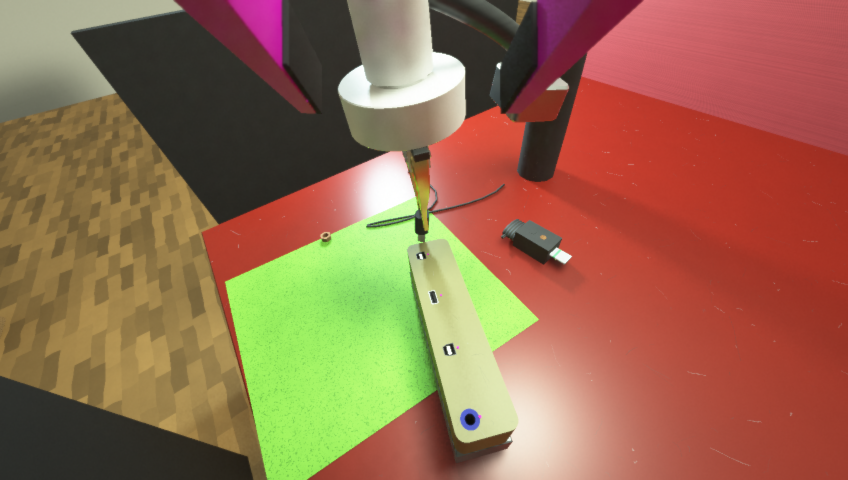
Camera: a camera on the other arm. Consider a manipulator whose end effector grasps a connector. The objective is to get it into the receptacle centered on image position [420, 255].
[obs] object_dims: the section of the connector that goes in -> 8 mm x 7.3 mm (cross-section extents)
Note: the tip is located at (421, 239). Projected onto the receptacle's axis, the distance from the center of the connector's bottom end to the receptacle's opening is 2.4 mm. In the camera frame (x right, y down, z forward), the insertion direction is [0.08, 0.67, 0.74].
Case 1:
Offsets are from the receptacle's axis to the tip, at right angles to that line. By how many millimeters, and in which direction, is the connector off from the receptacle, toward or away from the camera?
19 mm away from the camera

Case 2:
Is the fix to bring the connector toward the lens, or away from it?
Toward the lens, 19 mm.

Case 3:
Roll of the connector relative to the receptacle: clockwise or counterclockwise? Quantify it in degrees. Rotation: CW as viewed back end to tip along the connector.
Can't tell exactly from this view: probably between 17.0° clockwise and 20.0° counterclockwise. A closer look or another angle would help.

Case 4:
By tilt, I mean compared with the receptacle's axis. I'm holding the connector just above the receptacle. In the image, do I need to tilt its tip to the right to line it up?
Yes

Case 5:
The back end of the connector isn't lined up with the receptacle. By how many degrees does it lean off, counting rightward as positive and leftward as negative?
+5.9°
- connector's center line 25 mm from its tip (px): (421, 219)
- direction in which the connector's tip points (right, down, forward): [-0.02, 0.71, 0.70]
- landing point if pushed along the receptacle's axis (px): (421, 240)
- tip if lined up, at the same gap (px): (420, 254)
